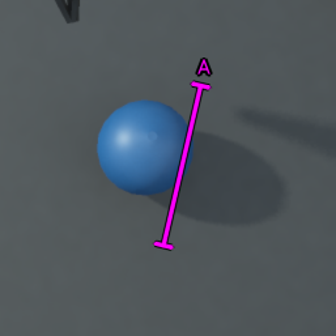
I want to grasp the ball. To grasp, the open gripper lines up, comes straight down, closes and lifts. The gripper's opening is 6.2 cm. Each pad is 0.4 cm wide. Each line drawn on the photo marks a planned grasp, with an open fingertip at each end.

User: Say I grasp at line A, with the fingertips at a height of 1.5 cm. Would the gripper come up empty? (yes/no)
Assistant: yes
